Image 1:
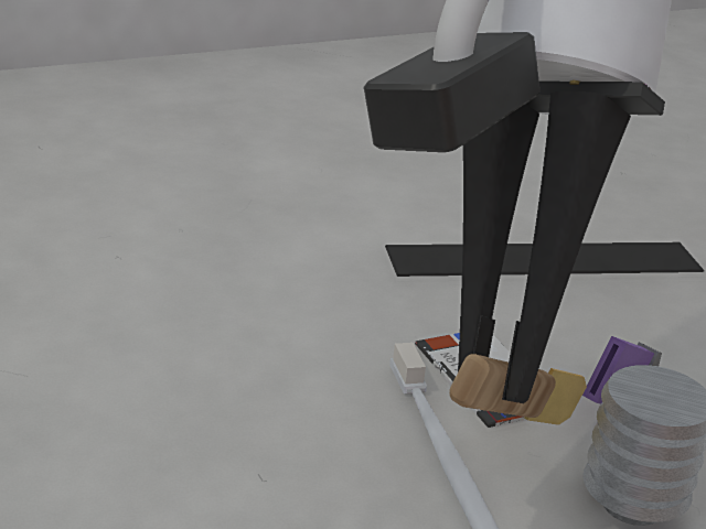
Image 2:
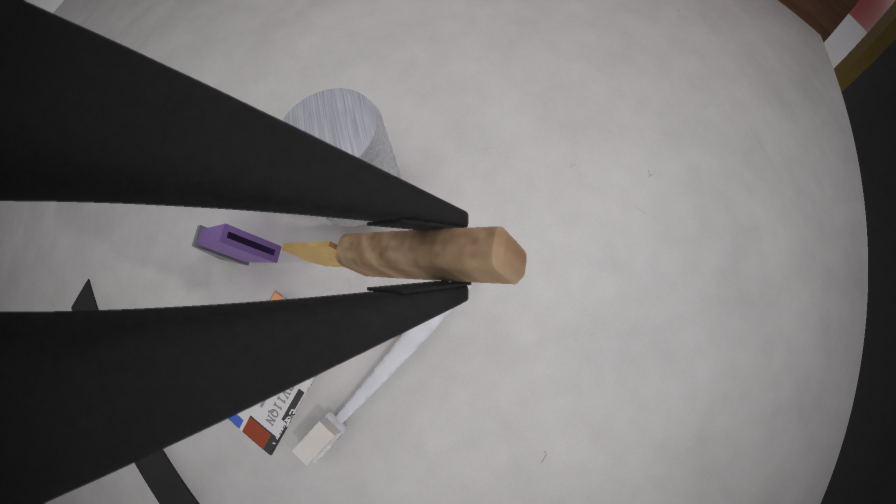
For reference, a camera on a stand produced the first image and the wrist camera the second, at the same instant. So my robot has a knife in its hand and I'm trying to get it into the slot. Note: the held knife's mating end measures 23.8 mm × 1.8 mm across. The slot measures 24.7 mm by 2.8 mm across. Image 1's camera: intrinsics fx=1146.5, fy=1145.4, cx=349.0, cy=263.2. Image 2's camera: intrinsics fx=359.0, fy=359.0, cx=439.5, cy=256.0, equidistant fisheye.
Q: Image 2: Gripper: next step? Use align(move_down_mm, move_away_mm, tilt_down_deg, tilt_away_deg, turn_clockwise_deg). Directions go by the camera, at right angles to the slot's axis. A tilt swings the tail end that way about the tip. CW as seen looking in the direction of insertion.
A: align(-5.5, -16.3, 0, -1, -2)
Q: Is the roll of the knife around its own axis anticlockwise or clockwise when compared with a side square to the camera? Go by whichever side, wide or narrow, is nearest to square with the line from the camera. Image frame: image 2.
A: clockwise
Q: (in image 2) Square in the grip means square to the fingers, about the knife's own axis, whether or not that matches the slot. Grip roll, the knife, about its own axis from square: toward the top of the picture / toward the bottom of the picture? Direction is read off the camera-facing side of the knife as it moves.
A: up
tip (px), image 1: x=577, y=401
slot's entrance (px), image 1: x=604, y=369
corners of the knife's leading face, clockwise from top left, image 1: x=585, y=385, x=586, y=386, x=570, y=417, x=568, y=416
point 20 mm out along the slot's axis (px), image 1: x=586, y=364
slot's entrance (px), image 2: x=251, y=244
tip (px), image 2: x=295, y=255
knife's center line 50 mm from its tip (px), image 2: x=376, y=255
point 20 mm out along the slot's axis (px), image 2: x=272, y=242
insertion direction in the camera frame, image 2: [-0.82, 0.00, 0.58]
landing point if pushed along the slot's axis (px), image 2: x=283, y=255
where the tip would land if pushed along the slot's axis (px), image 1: x=587, y=404
